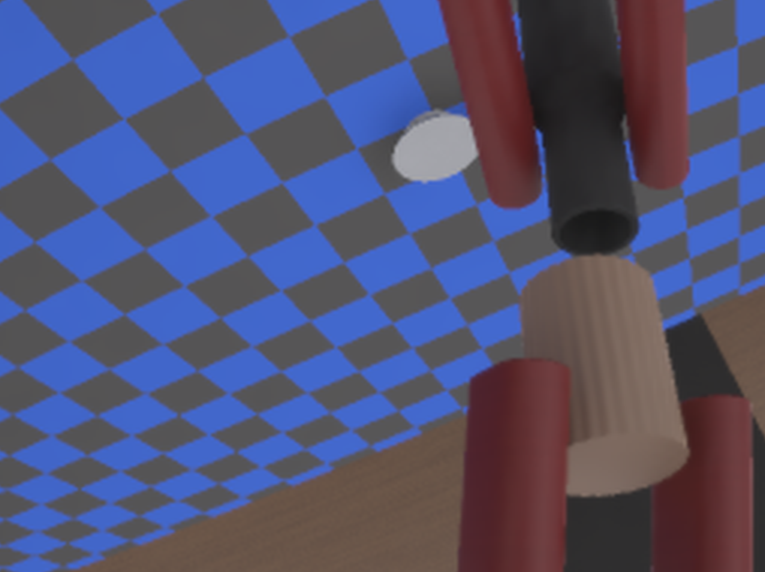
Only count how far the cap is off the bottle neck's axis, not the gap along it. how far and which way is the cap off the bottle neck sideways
2.4 mm left
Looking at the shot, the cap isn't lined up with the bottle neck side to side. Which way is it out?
Left
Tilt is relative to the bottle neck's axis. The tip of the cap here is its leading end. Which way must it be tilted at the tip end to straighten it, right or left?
right
